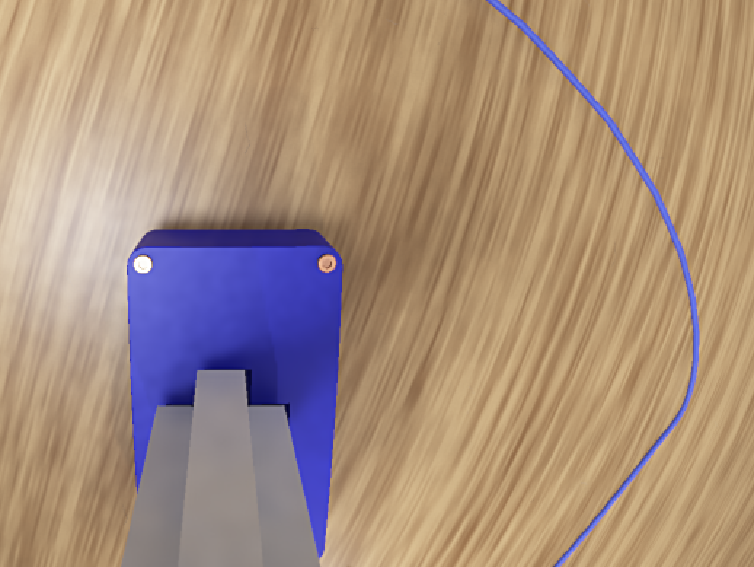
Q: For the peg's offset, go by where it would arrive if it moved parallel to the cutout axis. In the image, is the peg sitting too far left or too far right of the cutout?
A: Left
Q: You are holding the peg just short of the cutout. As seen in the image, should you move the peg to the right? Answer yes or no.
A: Yes
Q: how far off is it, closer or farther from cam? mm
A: closer, 2.8 mm
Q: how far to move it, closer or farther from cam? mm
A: farther, 2.8 mm
